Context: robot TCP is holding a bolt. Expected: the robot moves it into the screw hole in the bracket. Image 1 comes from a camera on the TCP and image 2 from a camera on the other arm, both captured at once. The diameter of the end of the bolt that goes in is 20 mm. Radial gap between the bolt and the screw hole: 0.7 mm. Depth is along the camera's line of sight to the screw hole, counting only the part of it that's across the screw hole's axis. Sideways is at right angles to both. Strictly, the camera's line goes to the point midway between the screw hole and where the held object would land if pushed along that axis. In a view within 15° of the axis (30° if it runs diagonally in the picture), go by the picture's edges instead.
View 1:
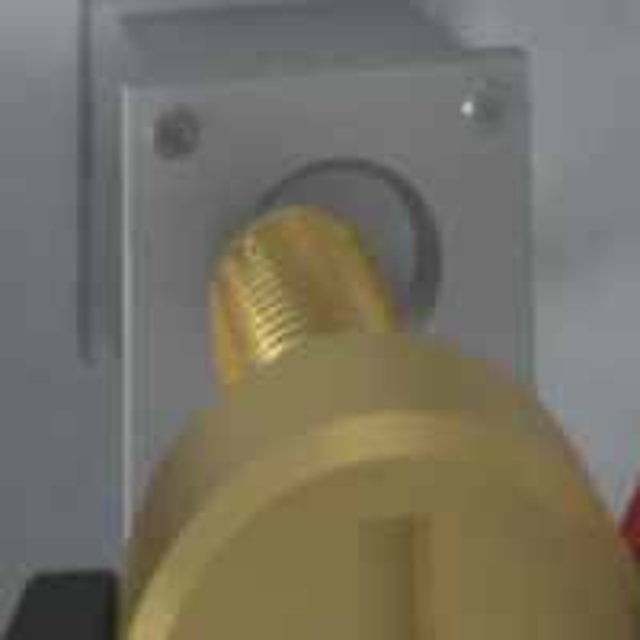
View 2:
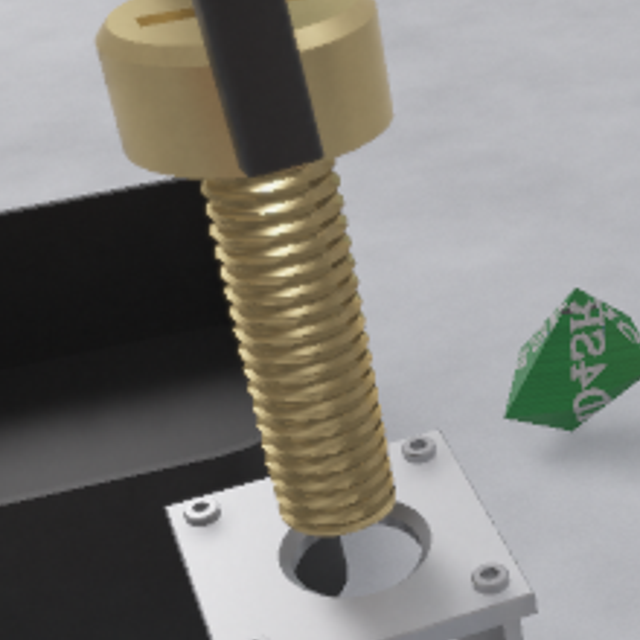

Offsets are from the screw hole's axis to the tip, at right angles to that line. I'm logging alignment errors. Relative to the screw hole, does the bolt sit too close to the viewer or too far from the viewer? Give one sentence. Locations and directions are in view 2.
It sits too far from the viewer.
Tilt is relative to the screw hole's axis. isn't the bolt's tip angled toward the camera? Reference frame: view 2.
yes
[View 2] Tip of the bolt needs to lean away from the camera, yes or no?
Yes
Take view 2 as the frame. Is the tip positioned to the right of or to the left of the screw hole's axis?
left
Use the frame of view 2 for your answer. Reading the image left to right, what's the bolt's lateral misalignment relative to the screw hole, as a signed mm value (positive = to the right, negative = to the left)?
-1.2 mm
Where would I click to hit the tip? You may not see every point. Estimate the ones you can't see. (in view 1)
(297, 294)
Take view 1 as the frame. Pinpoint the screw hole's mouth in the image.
(337, 271)
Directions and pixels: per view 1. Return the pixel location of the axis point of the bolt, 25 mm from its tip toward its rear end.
(318, 385)
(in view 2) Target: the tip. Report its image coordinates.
(338, 506)
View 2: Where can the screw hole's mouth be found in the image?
(355, 545)
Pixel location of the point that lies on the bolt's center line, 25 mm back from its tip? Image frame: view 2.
(310, 370)
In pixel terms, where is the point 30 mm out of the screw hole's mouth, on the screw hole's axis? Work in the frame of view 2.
(321, 395)
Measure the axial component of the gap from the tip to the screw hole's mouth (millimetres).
4.3
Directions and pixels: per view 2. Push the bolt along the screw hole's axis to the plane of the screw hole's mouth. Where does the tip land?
(343, 526)
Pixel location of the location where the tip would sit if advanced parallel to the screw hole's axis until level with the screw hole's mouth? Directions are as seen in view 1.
(289, 279)
